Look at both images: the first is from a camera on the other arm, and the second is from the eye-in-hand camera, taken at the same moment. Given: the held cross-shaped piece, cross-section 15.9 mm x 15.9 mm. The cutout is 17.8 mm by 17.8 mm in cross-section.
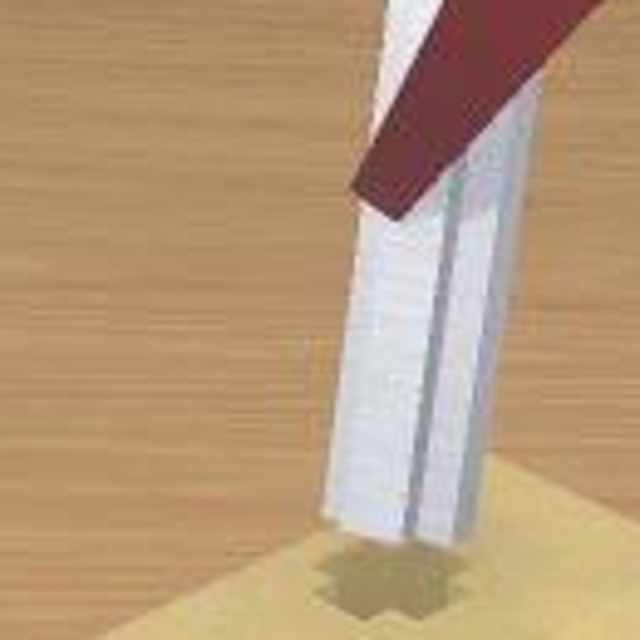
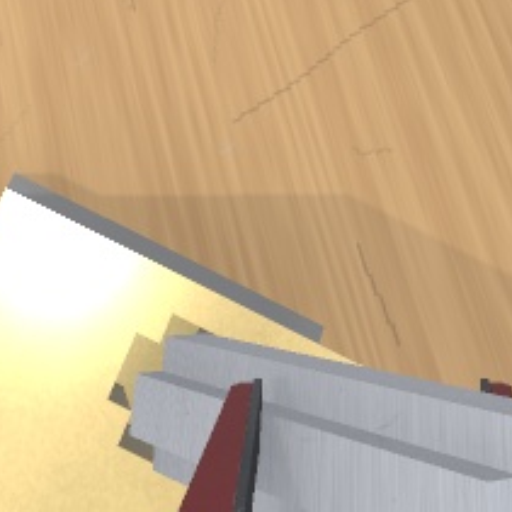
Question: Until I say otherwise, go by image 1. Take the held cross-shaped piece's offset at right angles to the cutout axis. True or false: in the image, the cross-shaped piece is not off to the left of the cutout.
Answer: True

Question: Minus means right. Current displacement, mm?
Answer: -0.8 mm

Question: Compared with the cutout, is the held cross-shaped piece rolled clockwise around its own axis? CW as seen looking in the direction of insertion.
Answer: no

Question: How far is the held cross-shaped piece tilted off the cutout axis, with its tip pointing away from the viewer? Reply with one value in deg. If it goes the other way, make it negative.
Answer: -18

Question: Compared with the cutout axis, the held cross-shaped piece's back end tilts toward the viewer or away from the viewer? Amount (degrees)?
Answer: 18 degrees away

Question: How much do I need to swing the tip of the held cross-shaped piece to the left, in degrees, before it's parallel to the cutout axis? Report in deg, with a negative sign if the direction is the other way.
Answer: -9

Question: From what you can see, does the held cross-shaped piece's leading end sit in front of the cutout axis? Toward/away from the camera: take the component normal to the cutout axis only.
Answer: no

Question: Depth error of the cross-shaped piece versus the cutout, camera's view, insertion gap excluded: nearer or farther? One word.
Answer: farther

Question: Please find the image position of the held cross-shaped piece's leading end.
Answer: (397, 527)

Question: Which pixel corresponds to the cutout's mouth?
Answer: (392, 579)

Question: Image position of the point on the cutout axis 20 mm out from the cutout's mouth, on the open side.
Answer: (388, 425)

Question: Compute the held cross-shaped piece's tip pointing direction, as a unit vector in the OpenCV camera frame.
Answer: [-0.17, 0.95, 0.26]

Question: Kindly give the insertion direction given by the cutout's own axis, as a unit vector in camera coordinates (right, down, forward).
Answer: [-0.06, 0.82, 0.57]

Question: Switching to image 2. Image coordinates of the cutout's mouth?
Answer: (171, 389)

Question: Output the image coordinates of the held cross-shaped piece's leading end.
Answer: (180, 399)

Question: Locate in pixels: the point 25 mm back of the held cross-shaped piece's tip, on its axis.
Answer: (259, 424)

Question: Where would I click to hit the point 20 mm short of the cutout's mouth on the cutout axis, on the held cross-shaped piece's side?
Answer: (182, 409)

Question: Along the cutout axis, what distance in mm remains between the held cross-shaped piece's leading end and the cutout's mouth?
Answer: 6.4 mm

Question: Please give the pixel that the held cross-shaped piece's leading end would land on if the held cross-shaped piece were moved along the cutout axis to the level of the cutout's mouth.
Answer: (176, 392)

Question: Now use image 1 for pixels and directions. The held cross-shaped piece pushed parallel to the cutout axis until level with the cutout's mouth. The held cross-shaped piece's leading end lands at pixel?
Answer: (398, 576)
